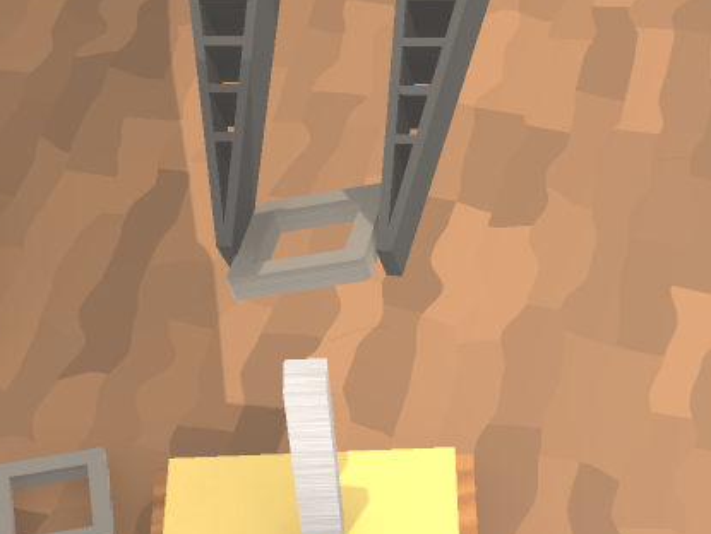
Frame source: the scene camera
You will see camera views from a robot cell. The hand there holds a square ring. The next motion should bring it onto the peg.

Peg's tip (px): x=305, y=375
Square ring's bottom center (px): x=316, y=251
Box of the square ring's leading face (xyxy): [233, 203, 395, 301]
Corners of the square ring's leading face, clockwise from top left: x=265, y=224, x=395, y=203, x=371, y=281, x=233, y=301
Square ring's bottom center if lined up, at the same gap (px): x=290, y=254
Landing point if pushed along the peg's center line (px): x=328, y=372
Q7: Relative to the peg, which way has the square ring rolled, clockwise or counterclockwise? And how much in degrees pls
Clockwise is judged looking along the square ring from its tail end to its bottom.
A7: 8° clockwise
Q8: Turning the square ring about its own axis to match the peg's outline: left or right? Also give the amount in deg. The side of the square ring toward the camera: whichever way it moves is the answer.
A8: 8° right
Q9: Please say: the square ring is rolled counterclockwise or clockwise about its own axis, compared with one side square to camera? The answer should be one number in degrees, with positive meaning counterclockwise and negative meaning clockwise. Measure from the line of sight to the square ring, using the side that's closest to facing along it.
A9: -22
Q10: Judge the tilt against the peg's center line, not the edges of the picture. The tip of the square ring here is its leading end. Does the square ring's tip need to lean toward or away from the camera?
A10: It needs to lean away from the camera.
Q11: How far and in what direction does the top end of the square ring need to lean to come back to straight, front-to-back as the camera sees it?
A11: 16° toward the camera
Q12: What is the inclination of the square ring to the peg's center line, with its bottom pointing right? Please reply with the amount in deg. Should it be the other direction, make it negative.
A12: 12
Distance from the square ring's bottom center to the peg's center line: 4.7 mm
